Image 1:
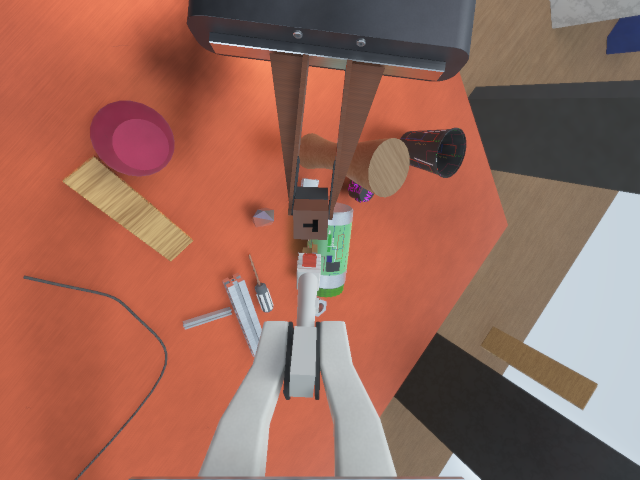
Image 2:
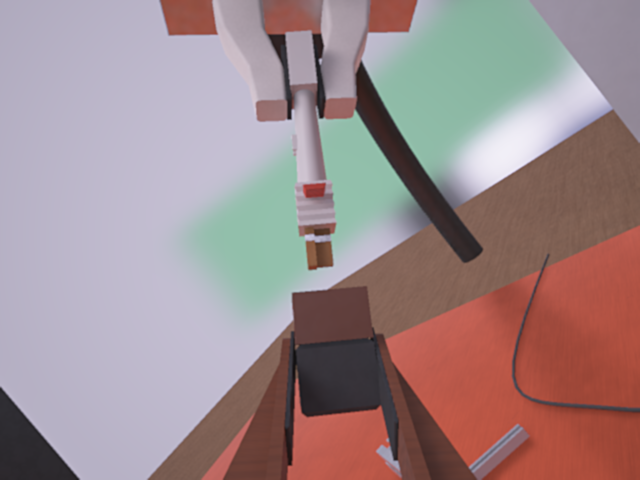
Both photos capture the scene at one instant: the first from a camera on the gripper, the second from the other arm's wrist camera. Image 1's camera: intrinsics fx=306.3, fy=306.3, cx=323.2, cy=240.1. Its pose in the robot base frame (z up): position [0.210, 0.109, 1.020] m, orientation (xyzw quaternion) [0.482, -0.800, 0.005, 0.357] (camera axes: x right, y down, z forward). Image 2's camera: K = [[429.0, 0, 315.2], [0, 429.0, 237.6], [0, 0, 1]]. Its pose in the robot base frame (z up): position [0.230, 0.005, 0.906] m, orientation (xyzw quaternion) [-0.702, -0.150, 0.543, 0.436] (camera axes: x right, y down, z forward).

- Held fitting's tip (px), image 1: [309, 249]
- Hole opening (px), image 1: [310, 225]
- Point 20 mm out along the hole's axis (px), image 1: [309, 247]
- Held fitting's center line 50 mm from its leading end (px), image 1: [305, 324]
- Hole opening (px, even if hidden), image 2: [326, 293]
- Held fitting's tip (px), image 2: [320, 267]
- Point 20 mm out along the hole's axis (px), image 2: [319, 222]
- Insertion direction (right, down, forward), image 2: [0.09, 0.96, -0.25]
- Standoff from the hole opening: 9.0 mm
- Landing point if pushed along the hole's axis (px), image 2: [323, 297]
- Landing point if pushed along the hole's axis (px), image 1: [310, 239]
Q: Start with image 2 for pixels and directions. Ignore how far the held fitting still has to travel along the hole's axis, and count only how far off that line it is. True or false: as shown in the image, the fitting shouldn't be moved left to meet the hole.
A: True
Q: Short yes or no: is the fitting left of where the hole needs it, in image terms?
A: Yes
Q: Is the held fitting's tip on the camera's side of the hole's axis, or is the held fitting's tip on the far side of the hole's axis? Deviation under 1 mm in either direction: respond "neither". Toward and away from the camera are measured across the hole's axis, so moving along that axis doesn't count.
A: Far side
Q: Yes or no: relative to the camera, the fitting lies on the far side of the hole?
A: Yes
